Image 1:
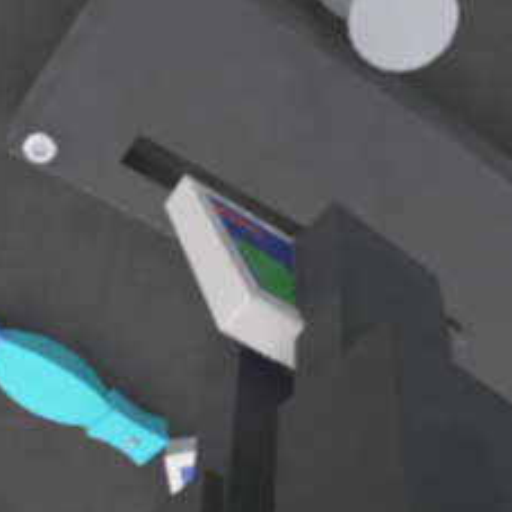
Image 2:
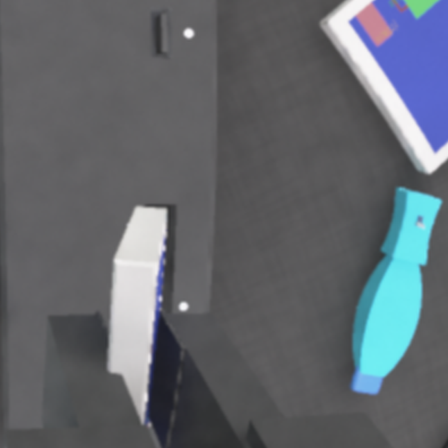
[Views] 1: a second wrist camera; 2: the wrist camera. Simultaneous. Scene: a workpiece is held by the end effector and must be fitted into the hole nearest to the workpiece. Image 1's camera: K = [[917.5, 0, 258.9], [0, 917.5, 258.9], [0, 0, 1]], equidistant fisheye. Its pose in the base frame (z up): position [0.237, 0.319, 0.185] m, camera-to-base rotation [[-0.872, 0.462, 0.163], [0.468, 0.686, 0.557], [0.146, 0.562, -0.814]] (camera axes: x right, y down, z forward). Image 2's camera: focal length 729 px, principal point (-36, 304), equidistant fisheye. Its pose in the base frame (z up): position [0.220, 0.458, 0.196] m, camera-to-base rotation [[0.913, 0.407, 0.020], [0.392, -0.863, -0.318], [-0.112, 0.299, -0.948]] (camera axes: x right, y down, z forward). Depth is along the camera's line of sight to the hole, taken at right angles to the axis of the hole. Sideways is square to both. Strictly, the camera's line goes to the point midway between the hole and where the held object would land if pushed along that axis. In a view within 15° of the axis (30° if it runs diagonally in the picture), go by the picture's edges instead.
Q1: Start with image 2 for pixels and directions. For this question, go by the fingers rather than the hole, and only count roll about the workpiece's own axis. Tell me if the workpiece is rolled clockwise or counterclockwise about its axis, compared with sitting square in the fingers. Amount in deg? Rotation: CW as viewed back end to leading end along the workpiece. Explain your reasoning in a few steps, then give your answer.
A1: Across its leading end, its midline runs from (132, 319) to (156, 322)
Square in the fingers, that would run from (132, 319) to (156, 322)
So it's rolled about 0°
Answer: 0°

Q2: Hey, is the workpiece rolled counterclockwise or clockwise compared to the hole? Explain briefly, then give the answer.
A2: Across its leading end, its midline runs from (132, 319) to (156, 322)
Matched to the hole, that would run from (132, 320) to (156, 321)
So it's rolled about 2° clockwise
Answer: clockwise

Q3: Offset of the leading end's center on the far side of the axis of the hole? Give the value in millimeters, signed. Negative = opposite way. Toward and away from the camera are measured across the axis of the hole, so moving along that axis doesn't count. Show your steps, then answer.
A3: Image 2: leading end at (144, 321), hole at (157, 306)
Image 1: leading end at (284, 253), hole at (233, 205)
Let g be the gap along the axis, d the offset away from image 2's camera, and s the offset to the right in image 2
s ≈ -4.4 mm
In image 2 it looks 1.8 mm out along the axis: 0.33 g + 0.94 d + 0.03 s = 1.8
In image 1 it looks 11.2 mm out along the axis: 0.53 g - 0.33 d + 0.78 s = 11.2
Solving: g = 23.7 mm, d = -6.3 mm
Answer: -6.3

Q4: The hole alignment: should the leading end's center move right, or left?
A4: right

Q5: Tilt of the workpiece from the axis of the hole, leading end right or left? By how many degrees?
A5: 10° right

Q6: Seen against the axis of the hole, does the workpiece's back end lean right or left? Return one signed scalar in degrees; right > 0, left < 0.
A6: -10

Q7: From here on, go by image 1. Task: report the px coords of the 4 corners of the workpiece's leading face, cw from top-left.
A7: (185, 177), (385, 298), (369, 319), (168, 202)

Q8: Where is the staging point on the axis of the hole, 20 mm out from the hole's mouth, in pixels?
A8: (245, 257)

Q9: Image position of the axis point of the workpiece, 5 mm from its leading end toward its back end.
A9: (291, 264)

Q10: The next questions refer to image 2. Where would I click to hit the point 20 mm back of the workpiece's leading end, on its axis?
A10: (137, 352)

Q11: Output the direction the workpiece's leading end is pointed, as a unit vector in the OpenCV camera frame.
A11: [0.30, -0.30, 0.91]

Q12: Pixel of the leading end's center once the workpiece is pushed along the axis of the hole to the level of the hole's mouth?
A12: (133, 291)

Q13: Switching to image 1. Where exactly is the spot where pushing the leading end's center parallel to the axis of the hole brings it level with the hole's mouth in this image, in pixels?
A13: (265, 191)

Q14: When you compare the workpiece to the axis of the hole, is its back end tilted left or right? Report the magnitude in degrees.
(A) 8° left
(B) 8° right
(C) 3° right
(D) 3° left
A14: B
